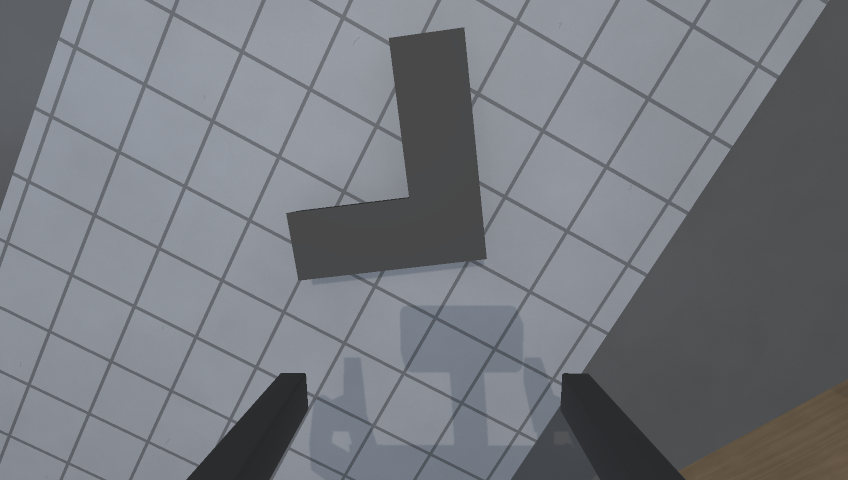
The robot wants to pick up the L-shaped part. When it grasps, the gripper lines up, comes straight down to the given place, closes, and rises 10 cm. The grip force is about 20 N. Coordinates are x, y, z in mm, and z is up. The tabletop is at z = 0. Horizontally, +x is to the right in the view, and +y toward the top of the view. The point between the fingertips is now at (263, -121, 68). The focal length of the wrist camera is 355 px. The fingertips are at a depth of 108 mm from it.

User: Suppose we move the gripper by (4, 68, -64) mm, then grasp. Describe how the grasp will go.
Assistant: It's held firmly, and lifts cleanly.
